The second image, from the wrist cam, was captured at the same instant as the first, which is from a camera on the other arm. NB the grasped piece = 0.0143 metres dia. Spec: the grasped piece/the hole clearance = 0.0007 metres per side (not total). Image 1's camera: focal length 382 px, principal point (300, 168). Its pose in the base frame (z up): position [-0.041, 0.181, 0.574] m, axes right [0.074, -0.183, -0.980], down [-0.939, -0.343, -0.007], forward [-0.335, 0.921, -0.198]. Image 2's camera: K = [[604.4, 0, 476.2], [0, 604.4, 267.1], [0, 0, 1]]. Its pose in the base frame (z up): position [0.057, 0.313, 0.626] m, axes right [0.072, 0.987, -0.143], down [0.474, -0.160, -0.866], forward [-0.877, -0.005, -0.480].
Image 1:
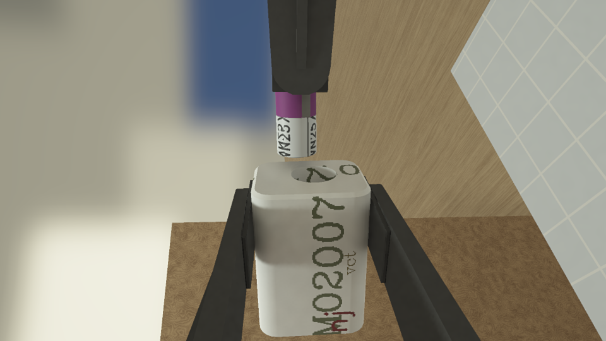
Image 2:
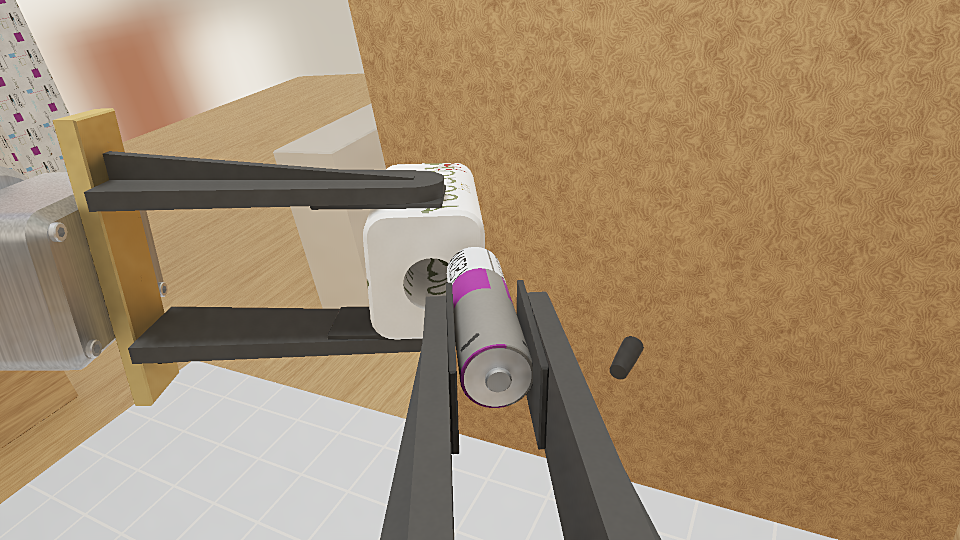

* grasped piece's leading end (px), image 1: (296, 152)
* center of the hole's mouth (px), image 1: (313, 173)
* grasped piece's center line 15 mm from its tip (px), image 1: (296, 111)
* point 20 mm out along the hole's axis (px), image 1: (313, 116)
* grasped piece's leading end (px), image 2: (473, 271)
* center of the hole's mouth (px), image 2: (432, 284)
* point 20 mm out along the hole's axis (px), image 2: (431, 319)
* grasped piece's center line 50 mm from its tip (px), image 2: (497, 378)
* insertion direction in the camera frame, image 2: [-0.06, -0.39, 0.92]
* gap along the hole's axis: 0.41 cm
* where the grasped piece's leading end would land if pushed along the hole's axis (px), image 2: (472, 265)
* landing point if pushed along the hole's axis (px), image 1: (297, 163)
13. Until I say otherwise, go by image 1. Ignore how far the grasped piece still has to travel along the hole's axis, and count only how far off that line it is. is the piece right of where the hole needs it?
no
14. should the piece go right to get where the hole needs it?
yes
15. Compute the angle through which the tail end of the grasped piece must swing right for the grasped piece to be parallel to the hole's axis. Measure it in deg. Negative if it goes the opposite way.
0
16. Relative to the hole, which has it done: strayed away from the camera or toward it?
away
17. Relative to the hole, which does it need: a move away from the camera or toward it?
toward
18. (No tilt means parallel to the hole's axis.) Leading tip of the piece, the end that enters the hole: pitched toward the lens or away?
Toward the lens
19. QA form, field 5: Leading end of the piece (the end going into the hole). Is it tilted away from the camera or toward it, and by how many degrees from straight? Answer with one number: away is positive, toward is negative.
-2°
